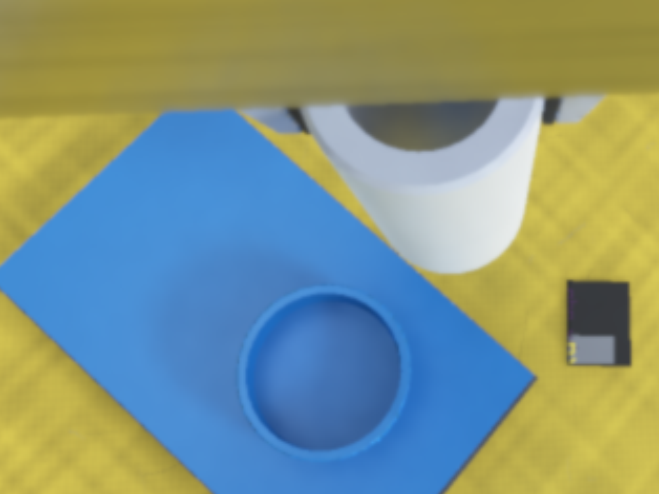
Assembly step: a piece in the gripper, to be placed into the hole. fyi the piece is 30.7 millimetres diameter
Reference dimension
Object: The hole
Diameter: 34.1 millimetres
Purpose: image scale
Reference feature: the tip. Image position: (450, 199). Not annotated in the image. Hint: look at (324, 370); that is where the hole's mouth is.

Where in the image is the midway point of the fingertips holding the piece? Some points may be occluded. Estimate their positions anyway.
(429, 109)
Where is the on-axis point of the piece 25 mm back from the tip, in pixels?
(445, 174)
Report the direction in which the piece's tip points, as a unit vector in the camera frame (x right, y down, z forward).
[-0.01, 0.26, 0.97]
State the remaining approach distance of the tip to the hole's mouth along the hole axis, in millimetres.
Hard to tell when looking along the axis: about 20 to 44 mm. A side view would settle it.
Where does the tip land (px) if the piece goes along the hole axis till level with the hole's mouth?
(443, 228)
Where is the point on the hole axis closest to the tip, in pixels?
(314, 358)
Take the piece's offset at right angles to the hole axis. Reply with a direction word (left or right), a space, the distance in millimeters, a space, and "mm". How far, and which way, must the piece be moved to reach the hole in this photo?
left 25.9 mm
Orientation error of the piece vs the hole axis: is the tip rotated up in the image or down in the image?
up
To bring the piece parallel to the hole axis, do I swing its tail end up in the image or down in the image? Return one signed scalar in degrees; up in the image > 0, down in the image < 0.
4
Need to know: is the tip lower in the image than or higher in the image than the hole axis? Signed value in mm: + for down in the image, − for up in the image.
-32.4
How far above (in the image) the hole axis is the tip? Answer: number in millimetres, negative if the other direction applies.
32.4
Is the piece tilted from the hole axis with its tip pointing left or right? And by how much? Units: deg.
6° right
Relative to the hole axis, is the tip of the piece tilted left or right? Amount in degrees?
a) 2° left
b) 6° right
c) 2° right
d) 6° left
b
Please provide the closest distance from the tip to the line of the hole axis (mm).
41.5
